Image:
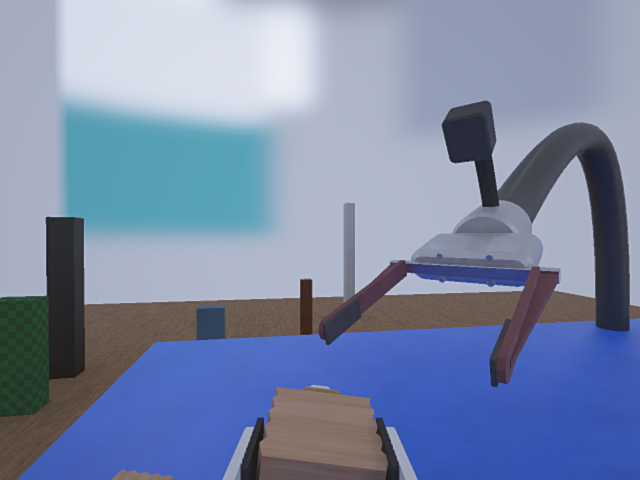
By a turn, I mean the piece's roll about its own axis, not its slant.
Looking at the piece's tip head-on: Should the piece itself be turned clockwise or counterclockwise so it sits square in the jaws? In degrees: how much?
Clockwise, 7°
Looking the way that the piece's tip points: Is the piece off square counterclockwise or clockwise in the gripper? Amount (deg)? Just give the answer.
Clockwise, 7°
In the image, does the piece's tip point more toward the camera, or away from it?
Away
